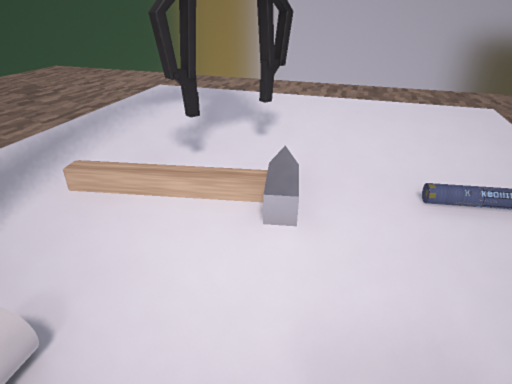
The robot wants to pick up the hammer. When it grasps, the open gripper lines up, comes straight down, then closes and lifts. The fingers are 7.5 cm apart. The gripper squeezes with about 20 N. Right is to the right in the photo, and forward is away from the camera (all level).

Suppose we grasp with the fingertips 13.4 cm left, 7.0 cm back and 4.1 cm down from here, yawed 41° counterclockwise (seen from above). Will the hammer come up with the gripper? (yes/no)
no
